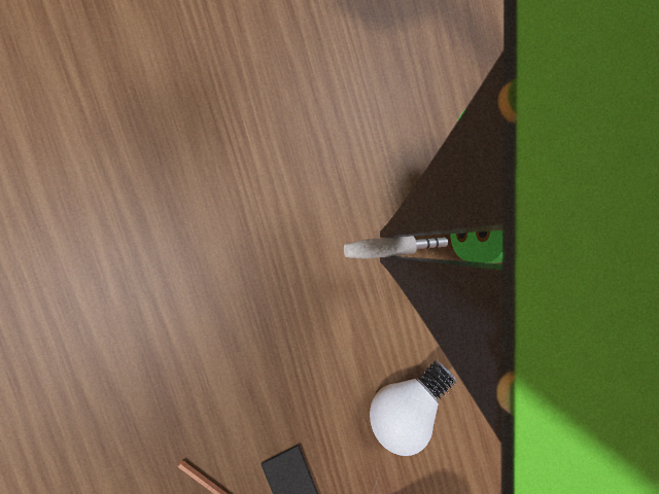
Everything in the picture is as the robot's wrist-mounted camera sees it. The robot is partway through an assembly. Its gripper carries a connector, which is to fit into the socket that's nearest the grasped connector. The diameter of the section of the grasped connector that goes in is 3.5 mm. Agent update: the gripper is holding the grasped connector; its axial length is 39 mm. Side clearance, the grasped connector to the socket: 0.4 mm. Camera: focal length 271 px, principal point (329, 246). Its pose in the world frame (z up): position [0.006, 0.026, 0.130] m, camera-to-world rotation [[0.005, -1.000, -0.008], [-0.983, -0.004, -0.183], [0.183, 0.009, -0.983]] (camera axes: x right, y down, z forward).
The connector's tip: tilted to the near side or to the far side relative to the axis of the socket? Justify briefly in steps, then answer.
If it were straight, the connector would be seen about 56° from end-on
It's seen about 54° from end-on
Its back end leans 56 - 54 = 2° to the near side, so its tip points to the far side
So: Far side

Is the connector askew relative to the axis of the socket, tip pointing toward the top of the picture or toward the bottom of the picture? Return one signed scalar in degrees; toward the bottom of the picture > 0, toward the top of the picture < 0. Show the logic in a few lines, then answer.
Tip at (446, 242)
30 mm back along its center line: (369, 248)
If it were straight, that would be at (368, 241)
The difference has a component of 7.2 px toward the bottom of the picture
At about 2.88 px/mm, that's 7.2 / 2.88 = 2.5 mm
Its back end leans asin(2.5 / 30) = 5° that way, so its tip points toward the top of the picture
So: -5

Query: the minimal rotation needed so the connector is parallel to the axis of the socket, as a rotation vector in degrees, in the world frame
[-2, 0, -5]

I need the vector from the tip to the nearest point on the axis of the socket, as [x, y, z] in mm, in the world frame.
[3.6, 0.0, 0.1]

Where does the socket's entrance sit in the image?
(482, 232)

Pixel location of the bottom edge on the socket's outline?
(482, 238)

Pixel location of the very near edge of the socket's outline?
(487, 232)

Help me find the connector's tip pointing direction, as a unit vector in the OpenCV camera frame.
[0.97, -0.08, 0.21]

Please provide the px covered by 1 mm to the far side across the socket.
1.9

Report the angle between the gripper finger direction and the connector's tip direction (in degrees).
88

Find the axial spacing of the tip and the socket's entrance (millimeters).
15.3

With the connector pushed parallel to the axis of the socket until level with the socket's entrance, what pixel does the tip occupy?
(482, 242)
